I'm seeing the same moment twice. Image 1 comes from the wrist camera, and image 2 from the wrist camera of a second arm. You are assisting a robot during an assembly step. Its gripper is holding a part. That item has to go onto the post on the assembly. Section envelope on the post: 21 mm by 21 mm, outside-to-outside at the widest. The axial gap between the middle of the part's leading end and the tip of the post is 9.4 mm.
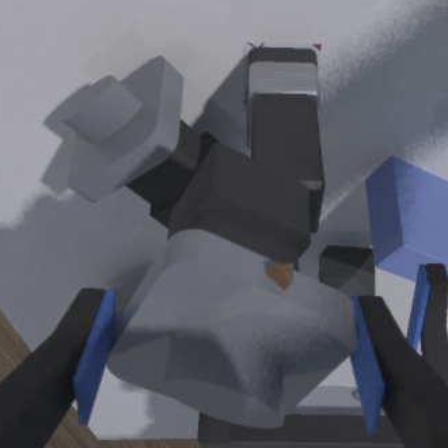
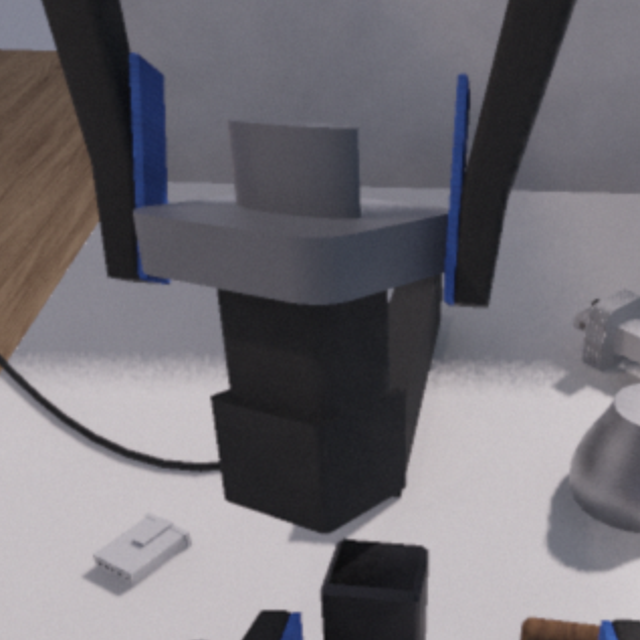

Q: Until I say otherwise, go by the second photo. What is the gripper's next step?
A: Swing the part's rear end 4 deg toward the camera, pivoting on its leading end. Twist it 27 deg counterclockwise, as seen from its rear end. Move the part 12 mm right and 14 mm toward the camera. Then guide it straight on.
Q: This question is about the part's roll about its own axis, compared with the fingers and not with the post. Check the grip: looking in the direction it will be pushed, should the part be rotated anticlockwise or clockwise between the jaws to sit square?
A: It should be rotated anticlockwise between the jaws.
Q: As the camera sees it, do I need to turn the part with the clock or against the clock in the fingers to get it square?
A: against
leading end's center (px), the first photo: (238, 202)
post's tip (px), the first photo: (286, 211)
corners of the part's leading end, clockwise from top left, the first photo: (216, 139), (311, 186), (257, 256), (168, 216)
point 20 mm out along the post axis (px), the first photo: (289, 259)
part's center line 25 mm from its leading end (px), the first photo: (234, 262)
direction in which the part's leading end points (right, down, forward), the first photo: [0.05, -0.72, 0.69]
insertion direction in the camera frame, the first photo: [0.02, -0.77, 0.64]
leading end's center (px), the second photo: (317, 493)
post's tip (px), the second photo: (376, 563)
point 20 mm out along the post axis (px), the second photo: (375, 479)
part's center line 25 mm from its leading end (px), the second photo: (309, 379)
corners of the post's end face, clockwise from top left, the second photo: (343, 538), (422, 545), (412, 591), (327, 583)
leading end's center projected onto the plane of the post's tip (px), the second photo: (319, 530)
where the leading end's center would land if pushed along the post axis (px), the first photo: (238, 180)
